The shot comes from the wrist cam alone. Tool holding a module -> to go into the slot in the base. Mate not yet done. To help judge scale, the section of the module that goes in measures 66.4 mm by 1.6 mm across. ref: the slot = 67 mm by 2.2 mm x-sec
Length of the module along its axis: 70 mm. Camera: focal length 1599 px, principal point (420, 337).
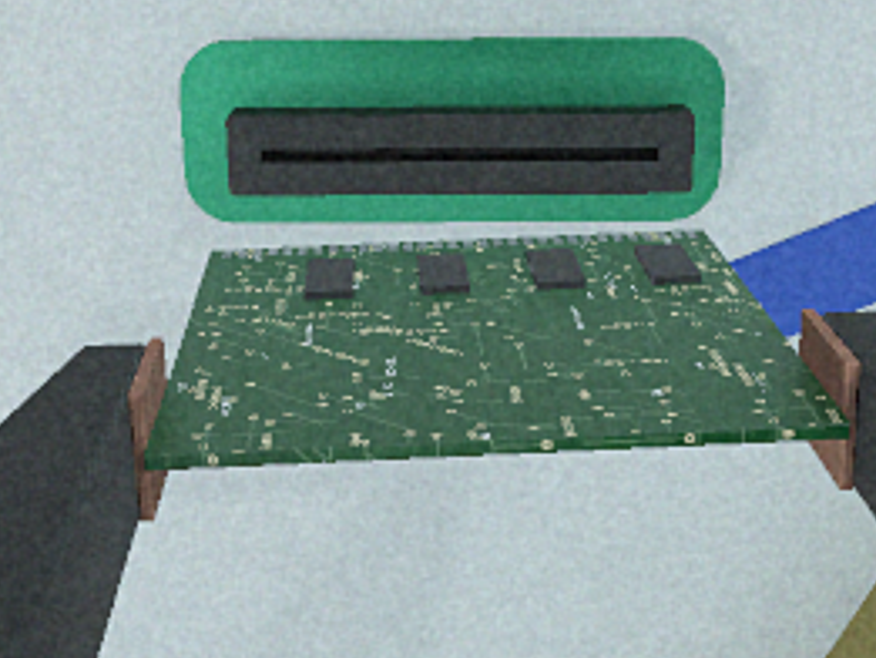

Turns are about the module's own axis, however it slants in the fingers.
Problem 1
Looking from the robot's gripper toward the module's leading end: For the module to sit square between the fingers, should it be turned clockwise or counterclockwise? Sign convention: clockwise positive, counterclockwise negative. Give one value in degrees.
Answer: 0
